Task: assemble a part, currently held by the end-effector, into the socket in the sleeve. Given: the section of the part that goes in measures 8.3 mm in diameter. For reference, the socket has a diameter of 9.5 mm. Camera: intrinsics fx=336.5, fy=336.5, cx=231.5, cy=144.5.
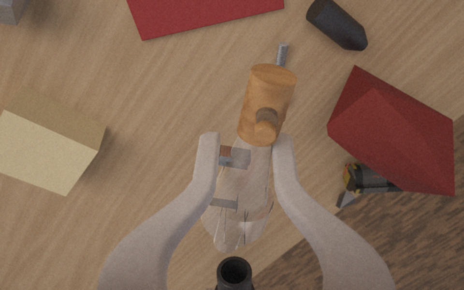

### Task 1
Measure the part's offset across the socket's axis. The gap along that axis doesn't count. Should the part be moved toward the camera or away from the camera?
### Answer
toward the camera
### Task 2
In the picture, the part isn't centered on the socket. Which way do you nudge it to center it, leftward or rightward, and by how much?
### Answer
Rightward, 2.6 mm
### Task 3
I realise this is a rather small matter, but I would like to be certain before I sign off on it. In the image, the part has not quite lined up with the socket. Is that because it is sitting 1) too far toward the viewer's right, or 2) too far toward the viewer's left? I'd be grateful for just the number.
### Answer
2
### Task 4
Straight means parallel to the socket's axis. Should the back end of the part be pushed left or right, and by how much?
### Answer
Left, 12°
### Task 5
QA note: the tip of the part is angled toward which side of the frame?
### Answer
Left
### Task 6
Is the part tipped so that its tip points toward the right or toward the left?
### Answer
Its tip points toward the left.
